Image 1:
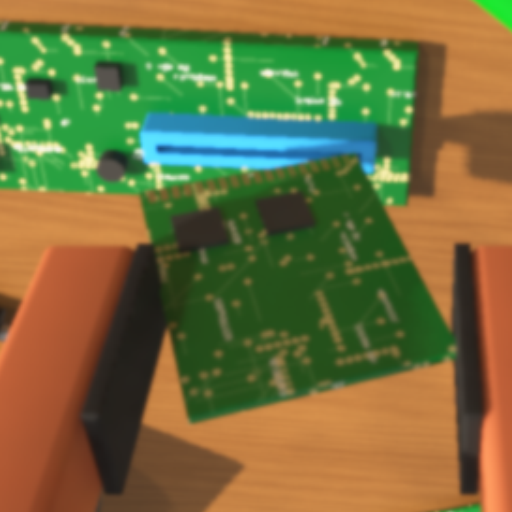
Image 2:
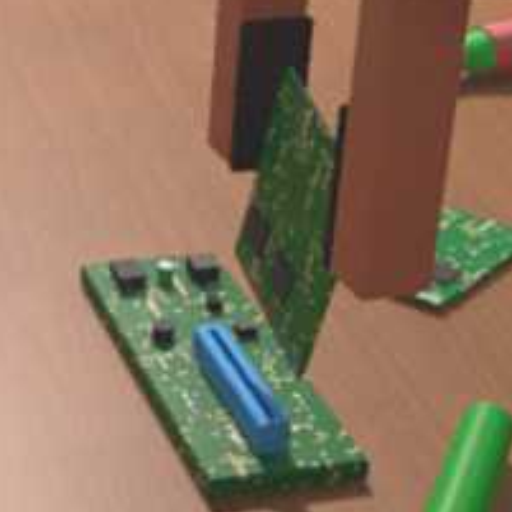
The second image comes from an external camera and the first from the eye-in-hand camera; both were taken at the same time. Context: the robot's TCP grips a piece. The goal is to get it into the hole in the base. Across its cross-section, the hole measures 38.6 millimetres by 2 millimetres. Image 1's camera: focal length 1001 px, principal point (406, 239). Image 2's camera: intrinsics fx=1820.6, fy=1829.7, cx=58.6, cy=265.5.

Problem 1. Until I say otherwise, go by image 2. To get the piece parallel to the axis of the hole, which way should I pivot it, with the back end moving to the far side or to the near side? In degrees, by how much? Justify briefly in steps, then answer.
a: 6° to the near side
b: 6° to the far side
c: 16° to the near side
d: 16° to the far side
If it were straight, the piece would be seen about 62° from end-on
It's seen about 46° from end-on
Its back end leans 62 - 46 = 16° to the near side, so its leading end points to the far side
Answer: d
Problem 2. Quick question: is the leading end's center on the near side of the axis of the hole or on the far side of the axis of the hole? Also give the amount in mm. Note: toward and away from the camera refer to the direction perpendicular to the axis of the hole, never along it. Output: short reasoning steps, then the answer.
Image 2: leading end at (267, 314), hole at (240, 371)
Image 1: leading end at (250, 174), hole at (259, 153)
Let g be the gap along the axis, d the offset away from image 2's camera, and s the offset to the right in image 2
s ≈ 4.6 mm
In image 2 it looks 12.8 mm out along the axis: 0.86 g + 0.5 d = 12.8
In image 1 it looks -0.8 mm across the axis (right is positive): -0.98 d + 0.2 s = -0.8
Solving: g = 13.9 mm, d = 1.8 mm
Answer: Far side, 1.8 mm
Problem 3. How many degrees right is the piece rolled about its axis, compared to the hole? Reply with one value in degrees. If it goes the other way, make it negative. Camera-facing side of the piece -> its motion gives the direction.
+3
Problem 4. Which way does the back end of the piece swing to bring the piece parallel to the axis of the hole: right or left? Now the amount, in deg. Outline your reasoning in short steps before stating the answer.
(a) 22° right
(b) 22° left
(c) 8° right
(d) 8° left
Leading end at (267, 314)
50 mm back along its center line: (321, 140)
If it were straight, that would be at (287, 98)
The difference has a component of 36.7 px right
At about 5.02 px/mm, that's 36.7 / 5.02 = 7.3 mm
Its back end leans asin(7.3 / 50) = 8° that way, so its leading end points left
Answer: d
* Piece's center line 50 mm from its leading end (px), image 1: (323, 371)
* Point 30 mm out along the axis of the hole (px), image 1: (238, 255)
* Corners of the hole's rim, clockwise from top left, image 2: (207, 329), (215, 328), (276, 417), (267, 418)
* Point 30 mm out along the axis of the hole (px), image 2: (251, 249)
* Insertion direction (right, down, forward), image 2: [-0.03, 0.89, 0.46]
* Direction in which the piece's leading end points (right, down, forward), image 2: [-0.14, 0.70, 0.70]
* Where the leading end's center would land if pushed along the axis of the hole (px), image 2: (261, 369)
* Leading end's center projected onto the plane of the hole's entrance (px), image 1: (259, 131)
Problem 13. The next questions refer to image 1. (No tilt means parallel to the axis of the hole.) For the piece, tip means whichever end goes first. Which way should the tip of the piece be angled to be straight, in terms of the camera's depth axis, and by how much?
Toward the camera, 5°
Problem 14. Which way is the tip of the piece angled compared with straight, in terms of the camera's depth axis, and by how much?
Away from the camera, 5°
